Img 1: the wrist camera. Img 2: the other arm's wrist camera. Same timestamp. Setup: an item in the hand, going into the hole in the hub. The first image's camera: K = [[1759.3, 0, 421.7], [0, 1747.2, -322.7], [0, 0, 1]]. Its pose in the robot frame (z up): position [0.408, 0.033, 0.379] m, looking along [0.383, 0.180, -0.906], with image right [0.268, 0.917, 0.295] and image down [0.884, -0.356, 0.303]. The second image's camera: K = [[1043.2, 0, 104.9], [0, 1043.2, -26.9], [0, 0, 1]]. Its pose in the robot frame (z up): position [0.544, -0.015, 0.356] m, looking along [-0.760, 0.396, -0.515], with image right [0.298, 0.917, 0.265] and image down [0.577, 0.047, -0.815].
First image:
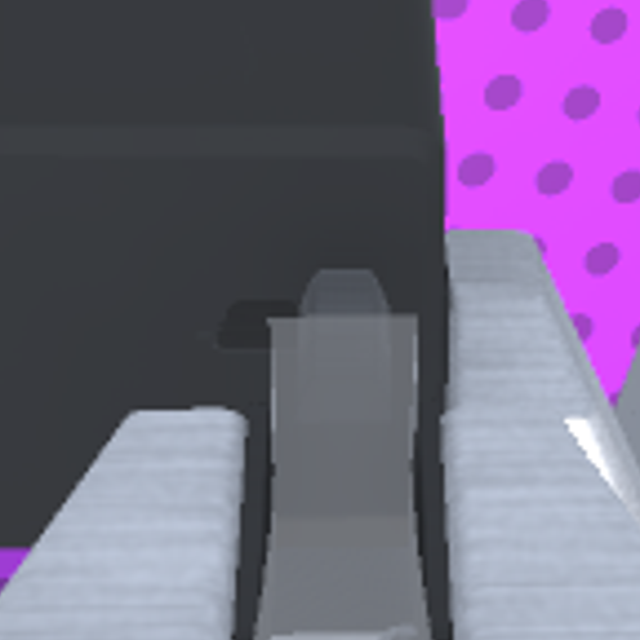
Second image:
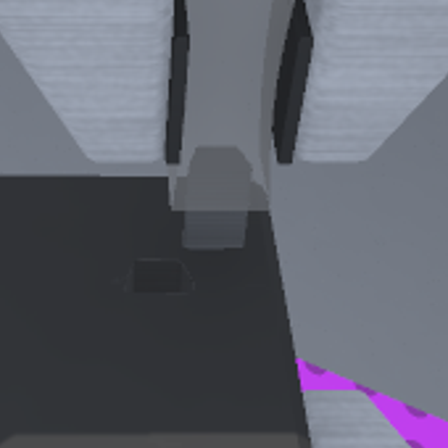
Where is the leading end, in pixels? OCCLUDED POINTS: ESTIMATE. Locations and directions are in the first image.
[344, 289]
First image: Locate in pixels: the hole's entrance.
[264, 325]
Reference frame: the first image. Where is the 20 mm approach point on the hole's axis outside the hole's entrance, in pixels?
[247, 569]
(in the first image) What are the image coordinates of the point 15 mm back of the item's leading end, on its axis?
[343, 461]
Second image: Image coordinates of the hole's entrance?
[158, 275]
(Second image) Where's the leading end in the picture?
[211, 236]
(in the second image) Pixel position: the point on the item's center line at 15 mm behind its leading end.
[222, 116]
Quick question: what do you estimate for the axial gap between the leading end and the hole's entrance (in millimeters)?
1.2
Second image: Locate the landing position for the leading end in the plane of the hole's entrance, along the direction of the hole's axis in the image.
[211, 244]
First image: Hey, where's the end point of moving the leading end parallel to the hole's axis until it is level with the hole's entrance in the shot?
[344, 277]
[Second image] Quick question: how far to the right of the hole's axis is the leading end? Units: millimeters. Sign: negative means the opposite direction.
4.7
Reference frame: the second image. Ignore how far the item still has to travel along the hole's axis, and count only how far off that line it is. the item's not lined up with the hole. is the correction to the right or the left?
to the left
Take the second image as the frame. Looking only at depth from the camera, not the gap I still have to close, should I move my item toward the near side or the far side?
Toward the near side.
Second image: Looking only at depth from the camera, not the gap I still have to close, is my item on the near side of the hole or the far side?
It's on the far side.
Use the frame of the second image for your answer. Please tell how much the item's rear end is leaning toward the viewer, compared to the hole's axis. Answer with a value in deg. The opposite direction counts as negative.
0
